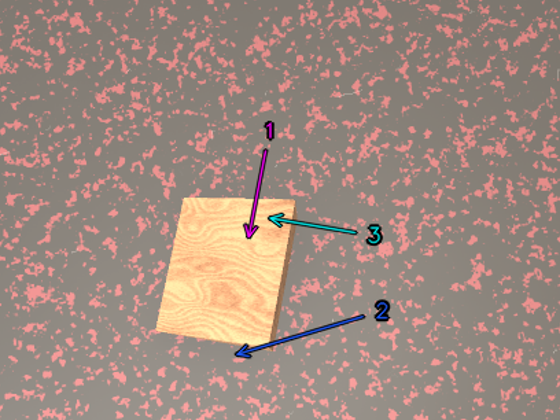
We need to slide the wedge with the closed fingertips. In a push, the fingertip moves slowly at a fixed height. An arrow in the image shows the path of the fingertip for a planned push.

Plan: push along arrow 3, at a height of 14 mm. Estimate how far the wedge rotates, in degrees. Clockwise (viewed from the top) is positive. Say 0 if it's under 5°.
-22
